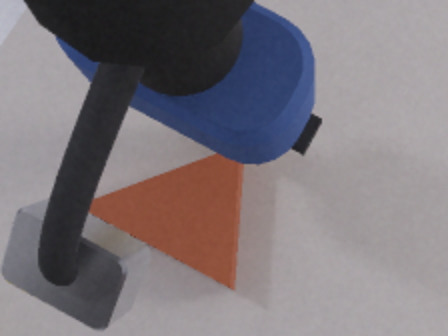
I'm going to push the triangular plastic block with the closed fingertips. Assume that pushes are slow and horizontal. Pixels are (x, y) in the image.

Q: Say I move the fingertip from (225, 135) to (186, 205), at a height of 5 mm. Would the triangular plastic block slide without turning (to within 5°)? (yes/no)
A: no
